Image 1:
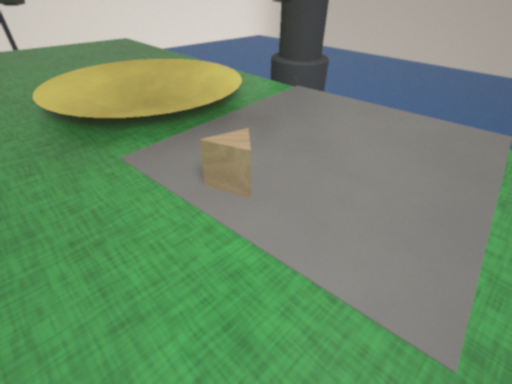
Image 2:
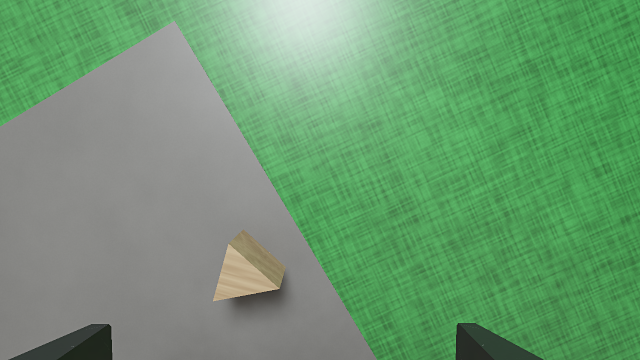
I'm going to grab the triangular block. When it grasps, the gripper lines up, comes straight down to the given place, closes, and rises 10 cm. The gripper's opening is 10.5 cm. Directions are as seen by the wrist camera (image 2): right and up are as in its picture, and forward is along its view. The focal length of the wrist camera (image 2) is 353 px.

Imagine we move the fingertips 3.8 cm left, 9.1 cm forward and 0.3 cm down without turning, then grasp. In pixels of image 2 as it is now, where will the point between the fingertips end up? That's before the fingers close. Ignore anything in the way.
(234, 272)

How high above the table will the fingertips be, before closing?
1.5 cm

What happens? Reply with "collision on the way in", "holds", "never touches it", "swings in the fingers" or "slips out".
holds

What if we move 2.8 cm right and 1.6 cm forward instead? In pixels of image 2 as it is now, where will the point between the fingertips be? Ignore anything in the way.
(368, 322)
